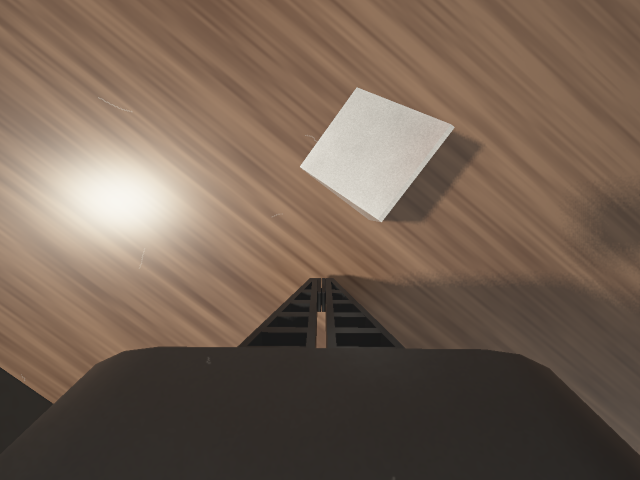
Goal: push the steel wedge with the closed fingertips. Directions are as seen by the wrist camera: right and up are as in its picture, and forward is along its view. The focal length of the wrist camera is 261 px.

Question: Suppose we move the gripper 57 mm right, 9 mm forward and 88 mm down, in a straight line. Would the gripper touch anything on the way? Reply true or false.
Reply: false

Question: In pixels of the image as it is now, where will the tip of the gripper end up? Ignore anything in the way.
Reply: (424, 441)

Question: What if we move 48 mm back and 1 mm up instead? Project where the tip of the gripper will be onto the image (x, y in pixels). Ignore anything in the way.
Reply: (322, 308)
